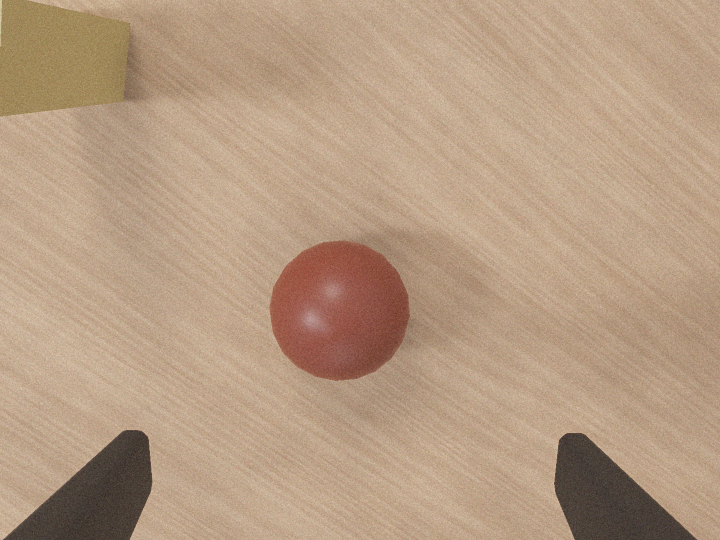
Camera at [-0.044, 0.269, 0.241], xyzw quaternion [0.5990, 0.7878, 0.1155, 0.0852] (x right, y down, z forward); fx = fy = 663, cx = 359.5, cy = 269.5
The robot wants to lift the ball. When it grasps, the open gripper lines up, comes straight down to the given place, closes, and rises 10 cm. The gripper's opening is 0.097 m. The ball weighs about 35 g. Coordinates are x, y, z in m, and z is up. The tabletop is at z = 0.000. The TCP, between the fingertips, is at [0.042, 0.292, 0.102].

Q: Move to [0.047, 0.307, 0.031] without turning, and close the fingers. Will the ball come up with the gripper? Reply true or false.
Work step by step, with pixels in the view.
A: Open fingertips: [253, 367] and [533, 369]
Their height above the table: 0.031 m
Way in: clear.
The fingers overlap it by 0.015 m from their tips.
They meet a corner or a slope.
That's too steep for friction to hold.
Answer: false

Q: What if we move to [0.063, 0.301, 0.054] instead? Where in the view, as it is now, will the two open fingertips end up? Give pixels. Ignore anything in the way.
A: [212, 438] and [516, 440]

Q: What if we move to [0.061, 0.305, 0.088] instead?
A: [201, 499] and [561, 501]
